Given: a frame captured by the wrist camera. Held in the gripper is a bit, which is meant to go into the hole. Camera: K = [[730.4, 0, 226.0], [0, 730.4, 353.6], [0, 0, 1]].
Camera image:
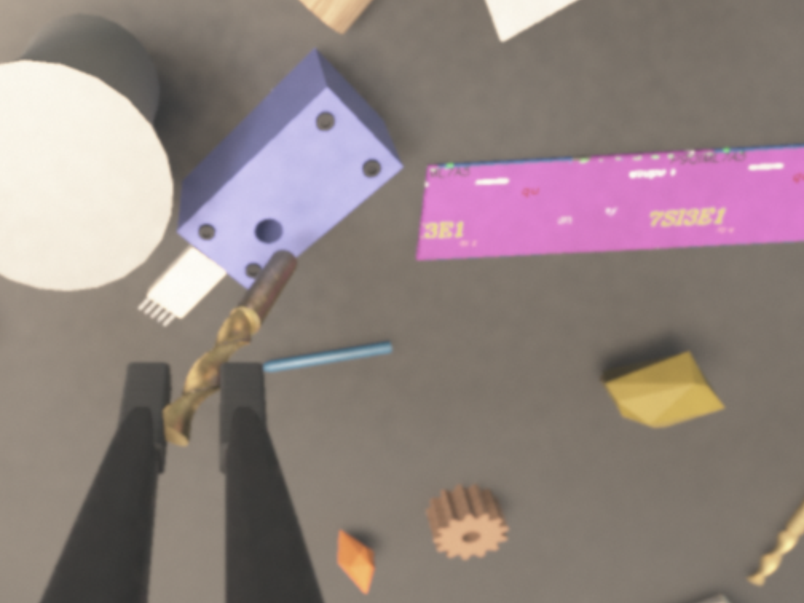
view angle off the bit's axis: 29°
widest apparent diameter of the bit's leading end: 22 px
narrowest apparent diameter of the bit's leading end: 20 px
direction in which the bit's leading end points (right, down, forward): [0.33, -0.51, 0.80]
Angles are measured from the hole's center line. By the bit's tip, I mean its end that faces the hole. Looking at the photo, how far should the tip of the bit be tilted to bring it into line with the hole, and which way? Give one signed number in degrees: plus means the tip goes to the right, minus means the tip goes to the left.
-18°
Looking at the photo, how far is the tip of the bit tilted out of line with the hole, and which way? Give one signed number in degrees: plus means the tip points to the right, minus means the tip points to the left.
18°
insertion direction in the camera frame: [0.00, -0.64, 0.77]
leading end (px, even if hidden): (284, 261)
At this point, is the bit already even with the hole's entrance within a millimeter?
no
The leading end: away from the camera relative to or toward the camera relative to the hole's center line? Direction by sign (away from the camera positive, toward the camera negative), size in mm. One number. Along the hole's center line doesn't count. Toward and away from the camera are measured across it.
-1.9
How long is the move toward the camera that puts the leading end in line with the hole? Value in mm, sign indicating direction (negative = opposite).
-1.9
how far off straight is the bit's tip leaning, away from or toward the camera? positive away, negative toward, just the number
+10°
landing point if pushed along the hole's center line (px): (280, 223)
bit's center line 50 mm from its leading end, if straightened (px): (301, 404)
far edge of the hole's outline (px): (270, 243)
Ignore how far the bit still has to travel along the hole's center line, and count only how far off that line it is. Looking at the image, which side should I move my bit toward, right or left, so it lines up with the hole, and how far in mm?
Left, 3.2 mm
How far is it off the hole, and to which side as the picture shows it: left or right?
3.2 mm to the right
